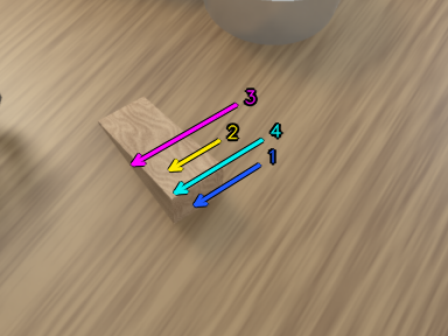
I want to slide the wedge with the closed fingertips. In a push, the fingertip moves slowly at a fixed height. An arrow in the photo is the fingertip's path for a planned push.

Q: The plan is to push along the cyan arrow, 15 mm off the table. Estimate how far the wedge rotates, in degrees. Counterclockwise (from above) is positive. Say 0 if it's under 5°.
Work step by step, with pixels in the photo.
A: The push goes from (261, 140) to (176, 192).
In the photo, it goes mostly left.
The center of mass is at (168, 162).
The push's line passes below the center of mass.
Pushing left, below the center of mass, turns it clockwise.
Answer: -31
